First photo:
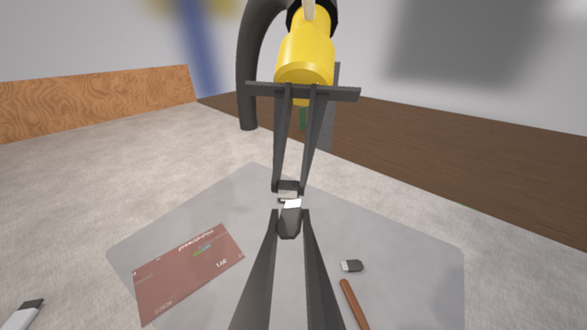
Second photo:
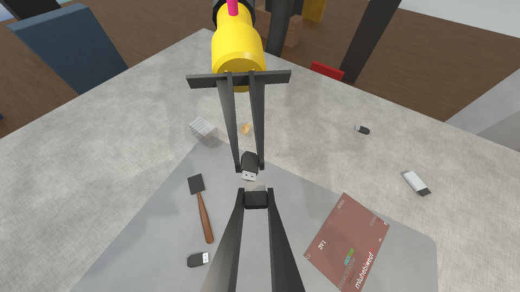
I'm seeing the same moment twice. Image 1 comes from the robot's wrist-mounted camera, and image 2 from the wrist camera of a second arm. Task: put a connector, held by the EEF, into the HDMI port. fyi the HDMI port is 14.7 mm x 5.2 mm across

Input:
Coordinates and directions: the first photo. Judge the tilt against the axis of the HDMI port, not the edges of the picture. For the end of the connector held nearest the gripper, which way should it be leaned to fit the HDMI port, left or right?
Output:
right
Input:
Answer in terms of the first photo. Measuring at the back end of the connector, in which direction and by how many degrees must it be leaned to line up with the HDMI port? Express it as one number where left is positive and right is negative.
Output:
-4°
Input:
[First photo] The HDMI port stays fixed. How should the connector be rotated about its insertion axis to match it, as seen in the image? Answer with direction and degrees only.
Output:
clockwise 21 degrees
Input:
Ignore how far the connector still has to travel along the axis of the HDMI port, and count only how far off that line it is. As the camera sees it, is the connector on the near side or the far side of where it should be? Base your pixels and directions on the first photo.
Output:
the near side
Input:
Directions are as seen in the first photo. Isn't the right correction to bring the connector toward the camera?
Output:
No
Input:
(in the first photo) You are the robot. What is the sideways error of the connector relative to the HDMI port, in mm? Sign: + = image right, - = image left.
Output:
+7 mm
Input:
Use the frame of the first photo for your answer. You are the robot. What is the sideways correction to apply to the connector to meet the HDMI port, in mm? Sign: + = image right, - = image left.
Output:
-7 mm
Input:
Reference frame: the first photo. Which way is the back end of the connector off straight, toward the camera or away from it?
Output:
Away from the camera, by 8°.
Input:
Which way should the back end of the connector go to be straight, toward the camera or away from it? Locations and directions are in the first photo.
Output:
Toward the camera, by 8°.
